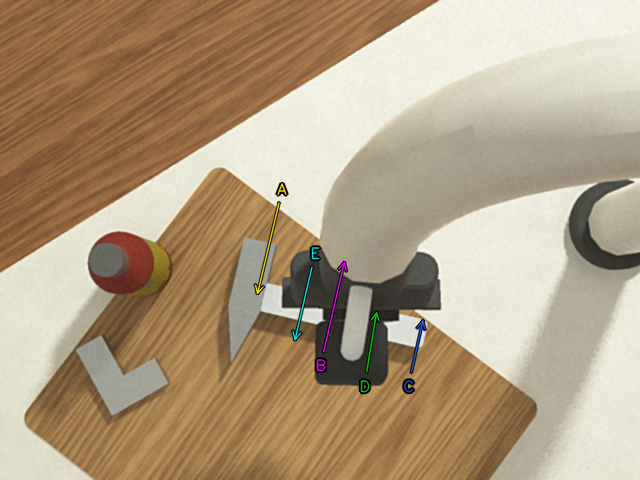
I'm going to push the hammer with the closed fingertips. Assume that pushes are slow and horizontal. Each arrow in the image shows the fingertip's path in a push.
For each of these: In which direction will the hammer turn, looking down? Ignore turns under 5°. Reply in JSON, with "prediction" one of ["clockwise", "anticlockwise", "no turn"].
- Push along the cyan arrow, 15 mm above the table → {"prediction": "clockwise"}
